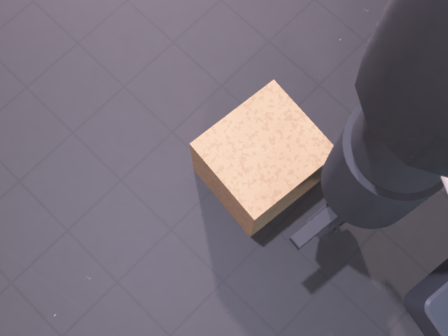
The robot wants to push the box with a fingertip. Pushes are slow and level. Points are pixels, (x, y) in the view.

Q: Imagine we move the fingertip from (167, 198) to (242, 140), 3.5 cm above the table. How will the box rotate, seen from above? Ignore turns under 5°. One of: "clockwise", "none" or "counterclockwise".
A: clockwise
